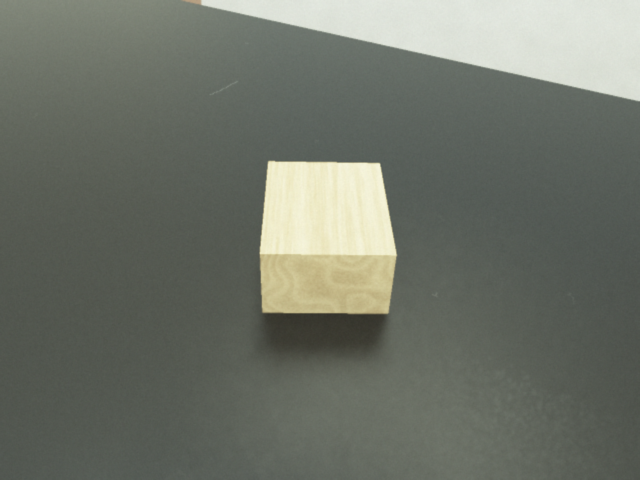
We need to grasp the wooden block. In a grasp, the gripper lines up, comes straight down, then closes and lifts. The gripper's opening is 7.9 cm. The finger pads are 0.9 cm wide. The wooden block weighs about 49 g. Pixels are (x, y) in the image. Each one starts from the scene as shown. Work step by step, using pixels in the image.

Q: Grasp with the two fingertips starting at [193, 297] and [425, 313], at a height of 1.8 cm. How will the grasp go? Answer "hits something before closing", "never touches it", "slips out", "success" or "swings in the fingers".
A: Way in: clear.
Between the pads: nothing. They close 0.8 cm to the side of it.
Answer: never touches it

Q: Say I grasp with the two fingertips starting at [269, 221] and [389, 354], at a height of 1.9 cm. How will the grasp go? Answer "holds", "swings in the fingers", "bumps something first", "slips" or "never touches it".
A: Way in: a finger hits the wooden block at [278, 198].
Answer: bumps something first
